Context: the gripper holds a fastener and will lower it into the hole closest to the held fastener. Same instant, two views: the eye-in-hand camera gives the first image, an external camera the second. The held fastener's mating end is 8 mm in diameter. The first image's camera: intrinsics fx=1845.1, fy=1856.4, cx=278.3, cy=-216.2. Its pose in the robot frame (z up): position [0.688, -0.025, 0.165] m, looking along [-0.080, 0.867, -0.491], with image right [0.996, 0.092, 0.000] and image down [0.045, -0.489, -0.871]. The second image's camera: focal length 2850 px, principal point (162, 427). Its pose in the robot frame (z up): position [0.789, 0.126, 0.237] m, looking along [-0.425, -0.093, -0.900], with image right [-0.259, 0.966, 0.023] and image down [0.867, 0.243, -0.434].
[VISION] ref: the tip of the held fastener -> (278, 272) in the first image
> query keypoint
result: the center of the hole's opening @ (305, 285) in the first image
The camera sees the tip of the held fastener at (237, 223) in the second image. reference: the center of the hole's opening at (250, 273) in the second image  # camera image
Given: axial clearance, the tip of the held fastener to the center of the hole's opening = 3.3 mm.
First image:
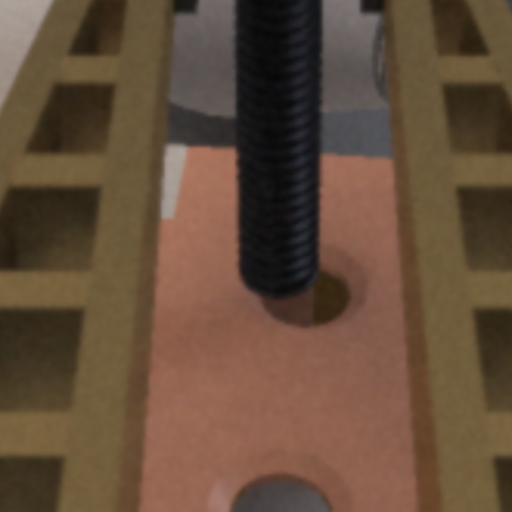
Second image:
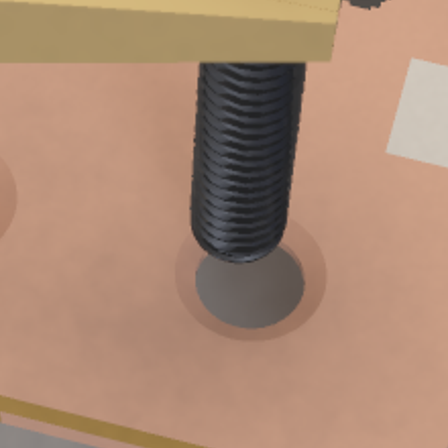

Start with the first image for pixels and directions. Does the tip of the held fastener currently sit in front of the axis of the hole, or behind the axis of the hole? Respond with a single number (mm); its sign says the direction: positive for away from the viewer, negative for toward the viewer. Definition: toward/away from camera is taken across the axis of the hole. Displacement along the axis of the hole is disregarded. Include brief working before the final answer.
The first image: tip at (278, 272), hole at (305, 285)
The second image: tip at (237, 223), hole at (250, 273)
Let g be the gap along the axis, d the offset away from the first image's camera, and s the offset to the right in the first image
s ≈ -2.6 mm
In the first image it looks 1.2 mm out along the axis: 0.71 g + 0.7 d + 0.01 s = 1.2
In the second image it looks -1.5 mm across the axis (right is positive): 1.0 d - 0.08 s = -1.5
Solving: g = 3.4 mm, d = -1.7 mm
Answer: -1.7
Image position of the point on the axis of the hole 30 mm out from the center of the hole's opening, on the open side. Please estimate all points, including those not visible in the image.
(307, 38)
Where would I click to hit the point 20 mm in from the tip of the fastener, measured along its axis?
(278, 108)
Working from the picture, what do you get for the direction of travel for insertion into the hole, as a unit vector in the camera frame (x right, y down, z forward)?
[0.00, 0.87, 0.49]
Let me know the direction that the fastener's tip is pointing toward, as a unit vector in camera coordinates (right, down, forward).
[0.00, 0.87, 0.49]
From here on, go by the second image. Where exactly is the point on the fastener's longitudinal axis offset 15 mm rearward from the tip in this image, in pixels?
(246, 125)
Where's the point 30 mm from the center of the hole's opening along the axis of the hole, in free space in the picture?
(271, 72)
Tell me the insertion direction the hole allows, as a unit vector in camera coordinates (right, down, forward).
[-0.02, 0.43, 0.90]
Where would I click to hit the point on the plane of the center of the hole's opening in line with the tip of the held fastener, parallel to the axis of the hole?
(236, 243)
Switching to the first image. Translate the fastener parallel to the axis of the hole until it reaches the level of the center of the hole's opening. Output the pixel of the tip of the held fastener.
(278, 297)
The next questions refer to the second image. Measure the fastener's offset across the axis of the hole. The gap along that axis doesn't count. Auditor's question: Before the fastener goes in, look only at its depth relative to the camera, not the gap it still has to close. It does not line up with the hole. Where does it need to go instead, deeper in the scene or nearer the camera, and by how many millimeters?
Nearer the camera, 2.7 mm
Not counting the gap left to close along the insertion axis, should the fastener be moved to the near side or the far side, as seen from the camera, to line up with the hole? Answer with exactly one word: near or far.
near
